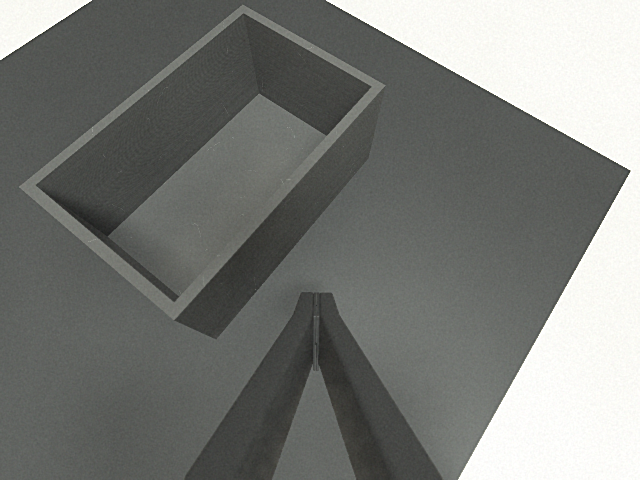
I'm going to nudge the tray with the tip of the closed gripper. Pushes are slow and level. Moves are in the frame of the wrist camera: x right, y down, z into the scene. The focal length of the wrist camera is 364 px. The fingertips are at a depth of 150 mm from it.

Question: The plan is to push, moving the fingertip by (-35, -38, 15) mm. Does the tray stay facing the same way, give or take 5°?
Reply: No.
